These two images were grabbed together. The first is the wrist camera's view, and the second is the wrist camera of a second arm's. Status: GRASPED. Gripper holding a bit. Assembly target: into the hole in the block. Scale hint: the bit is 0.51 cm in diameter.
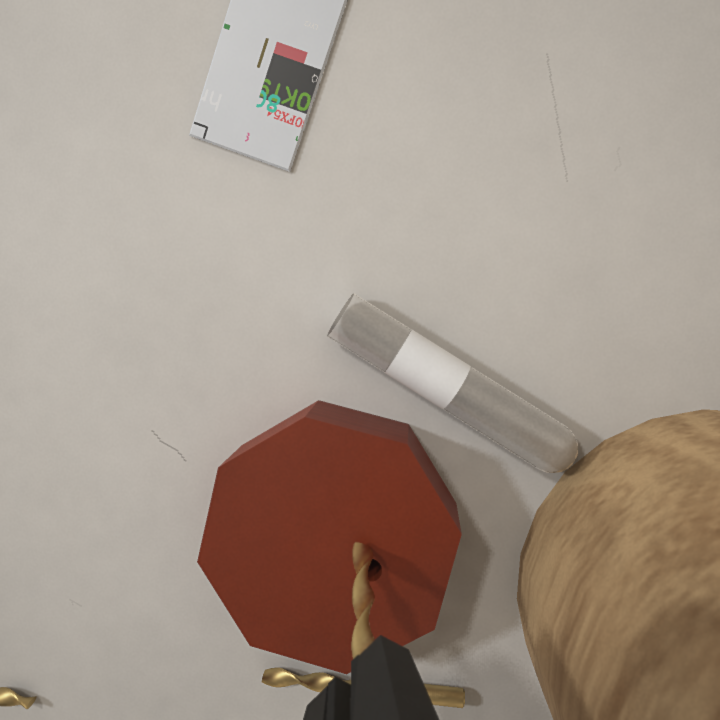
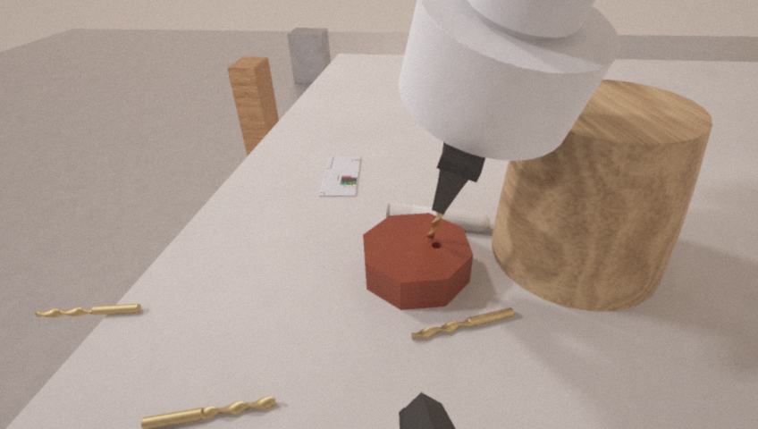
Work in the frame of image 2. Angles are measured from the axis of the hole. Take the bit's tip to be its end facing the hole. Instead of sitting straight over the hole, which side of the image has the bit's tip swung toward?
Left
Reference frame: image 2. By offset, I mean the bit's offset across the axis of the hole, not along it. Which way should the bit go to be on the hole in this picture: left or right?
right
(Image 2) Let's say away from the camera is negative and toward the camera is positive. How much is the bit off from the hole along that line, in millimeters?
-5.2 mm
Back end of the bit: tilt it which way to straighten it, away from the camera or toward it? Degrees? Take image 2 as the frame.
Away from the camera, 15°
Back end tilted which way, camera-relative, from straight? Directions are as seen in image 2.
Toward the camera.
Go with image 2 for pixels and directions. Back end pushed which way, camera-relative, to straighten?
Away from the camera.
